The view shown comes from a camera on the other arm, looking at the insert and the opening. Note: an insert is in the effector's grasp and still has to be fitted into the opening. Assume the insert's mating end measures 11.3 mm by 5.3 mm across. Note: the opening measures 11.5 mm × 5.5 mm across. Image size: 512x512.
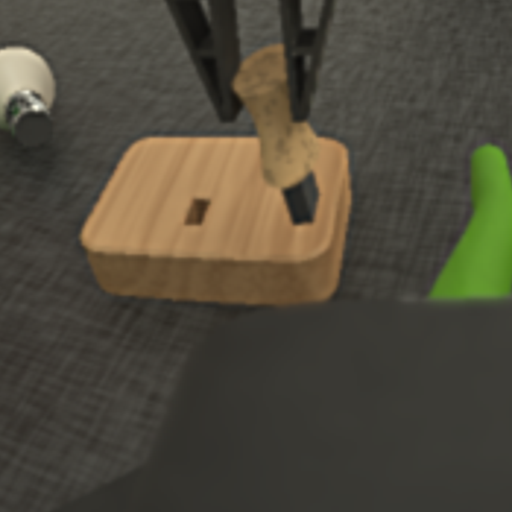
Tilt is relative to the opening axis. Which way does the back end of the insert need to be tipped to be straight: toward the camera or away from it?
The back end needs to be tipped toward the camera.
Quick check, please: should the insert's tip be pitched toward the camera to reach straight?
No
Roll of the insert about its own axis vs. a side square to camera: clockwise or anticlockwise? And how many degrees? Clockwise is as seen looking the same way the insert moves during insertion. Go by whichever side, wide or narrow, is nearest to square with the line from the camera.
Hard to tell from this view: probably between 25 degrees clockwise and 4 degrees anticlockwise. I'd look again from closer, or from another side.
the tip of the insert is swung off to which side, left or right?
right
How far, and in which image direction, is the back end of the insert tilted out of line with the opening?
7° to the left
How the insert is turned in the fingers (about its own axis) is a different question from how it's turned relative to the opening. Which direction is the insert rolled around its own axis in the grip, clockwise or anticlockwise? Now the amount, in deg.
Hard to tell from this view: somewhere between 3 degrees clockwise and 25 degrees anticlockwise. I'd look again from closer, or from another side.
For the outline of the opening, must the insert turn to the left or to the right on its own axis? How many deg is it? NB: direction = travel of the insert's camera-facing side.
Can't tell exactly from this view: somewhere between 5 degrees left and 24 degrees right. I'd look again from closer, or from another side.
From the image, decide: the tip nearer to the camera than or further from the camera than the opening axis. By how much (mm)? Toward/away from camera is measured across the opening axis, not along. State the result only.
Nearer, 30.1 mm
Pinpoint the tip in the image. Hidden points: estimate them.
[306, 210]
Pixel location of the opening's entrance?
[196, 210]
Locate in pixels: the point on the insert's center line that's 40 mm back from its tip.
[264, 68]
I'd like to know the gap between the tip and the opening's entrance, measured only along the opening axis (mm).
16.9 mm
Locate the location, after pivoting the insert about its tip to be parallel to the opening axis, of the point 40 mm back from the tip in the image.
[287, 68]
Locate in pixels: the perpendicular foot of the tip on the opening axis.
[184, 163]
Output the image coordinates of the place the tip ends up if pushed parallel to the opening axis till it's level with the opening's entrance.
[314, 259]
